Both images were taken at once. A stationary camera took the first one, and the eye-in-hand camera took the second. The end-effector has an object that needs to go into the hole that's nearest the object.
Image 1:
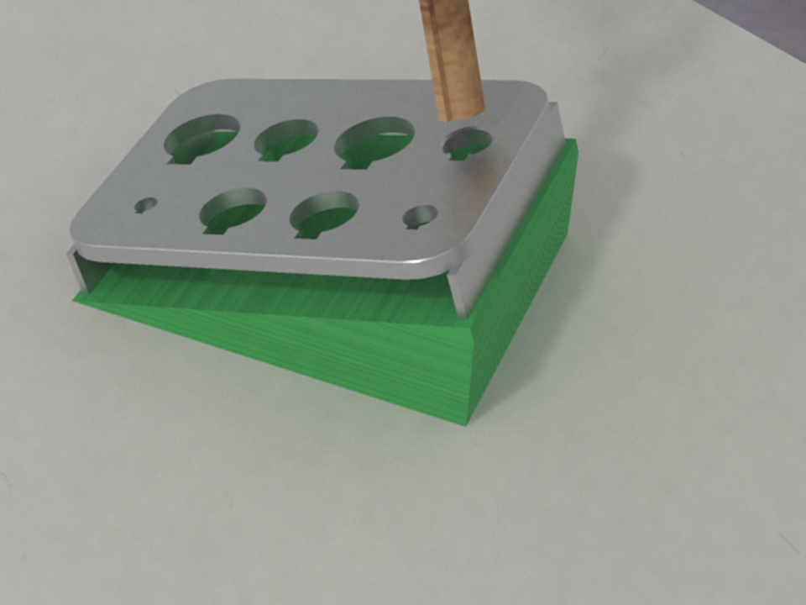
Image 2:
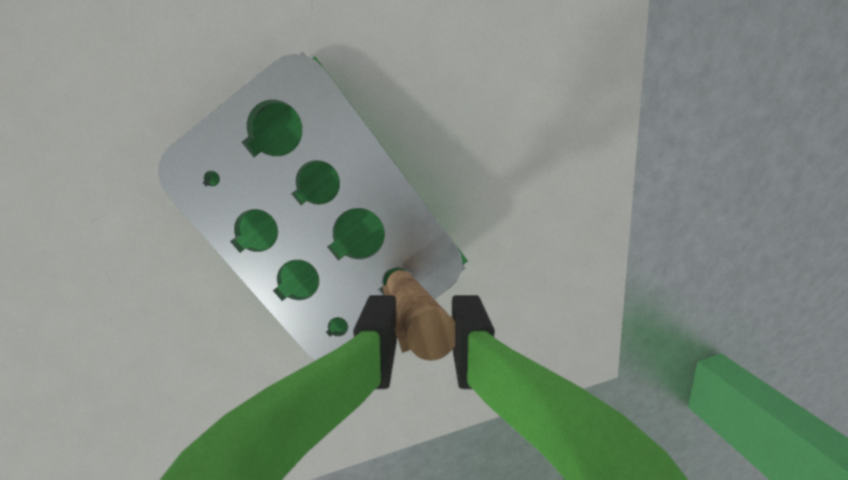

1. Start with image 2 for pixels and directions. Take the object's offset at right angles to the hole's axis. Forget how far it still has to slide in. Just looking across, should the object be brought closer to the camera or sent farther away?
farther away

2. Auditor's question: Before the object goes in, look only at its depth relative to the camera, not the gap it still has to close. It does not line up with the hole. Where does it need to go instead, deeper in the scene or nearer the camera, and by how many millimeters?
Deeper in the scene, 2 mm

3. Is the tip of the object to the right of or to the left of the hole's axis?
right

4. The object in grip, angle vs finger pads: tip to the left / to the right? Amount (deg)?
left, 10°

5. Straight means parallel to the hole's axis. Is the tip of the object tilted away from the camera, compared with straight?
Yes

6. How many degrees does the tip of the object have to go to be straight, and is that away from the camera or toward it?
7°, toward the camera

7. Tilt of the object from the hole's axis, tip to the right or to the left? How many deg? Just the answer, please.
left, 7°

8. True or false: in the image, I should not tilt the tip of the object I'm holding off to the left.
True

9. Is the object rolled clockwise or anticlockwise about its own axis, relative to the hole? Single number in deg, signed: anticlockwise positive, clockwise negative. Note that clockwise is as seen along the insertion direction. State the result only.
-21
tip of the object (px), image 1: (463, 110)
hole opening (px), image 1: (466, 141)
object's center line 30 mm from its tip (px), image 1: (449, 28)
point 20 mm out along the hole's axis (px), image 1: (454, 92)
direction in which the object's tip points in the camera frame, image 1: [0.16, 0.88, 0.44]
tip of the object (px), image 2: (400, 284)
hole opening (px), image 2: (397, 282)
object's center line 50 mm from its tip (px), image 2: (414, 305)
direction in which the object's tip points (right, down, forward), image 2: [-0.17, -0.04, 0.98]
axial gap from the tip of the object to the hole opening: 10 mm
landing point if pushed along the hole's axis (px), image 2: (401, 279)
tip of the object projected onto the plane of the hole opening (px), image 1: (469, 136)
